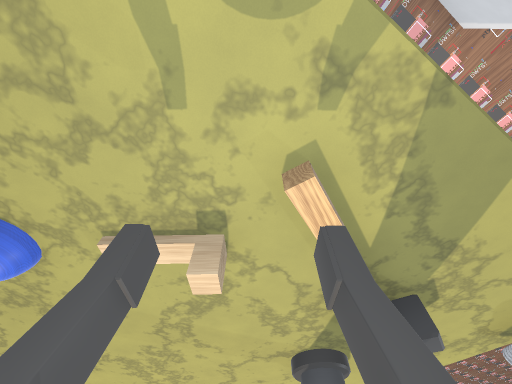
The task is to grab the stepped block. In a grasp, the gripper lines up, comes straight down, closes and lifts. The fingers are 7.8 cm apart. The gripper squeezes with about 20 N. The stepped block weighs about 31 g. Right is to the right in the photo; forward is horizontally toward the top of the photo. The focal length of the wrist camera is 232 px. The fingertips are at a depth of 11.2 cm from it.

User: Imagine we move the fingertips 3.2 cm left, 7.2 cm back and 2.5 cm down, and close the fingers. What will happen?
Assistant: The fingers miss it, and close on air.

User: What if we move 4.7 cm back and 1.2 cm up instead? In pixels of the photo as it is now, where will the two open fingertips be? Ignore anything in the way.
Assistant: (169, 314) and (308, 315)

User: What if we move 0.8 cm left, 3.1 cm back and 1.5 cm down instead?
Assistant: (164, 257) and (291, 258)

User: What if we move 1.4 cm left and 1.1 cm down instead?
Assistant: (135, 224) and (284, 225)

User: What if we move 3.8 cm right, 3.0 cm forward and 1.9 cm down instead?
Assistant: (234, 166) and (398, 167)

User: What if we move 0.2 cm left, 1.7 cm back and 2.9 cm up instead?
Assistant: (137, 317) and (321, 319)

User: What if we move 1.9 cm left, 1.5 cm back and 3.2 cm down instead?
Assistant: (149, 219) and (272, 219)

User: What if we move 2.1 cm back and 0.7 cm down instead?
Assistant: (169, 255) and (308, 256)

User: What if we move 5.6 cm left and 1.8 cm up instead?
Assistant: (8, 270) and (191, 271)
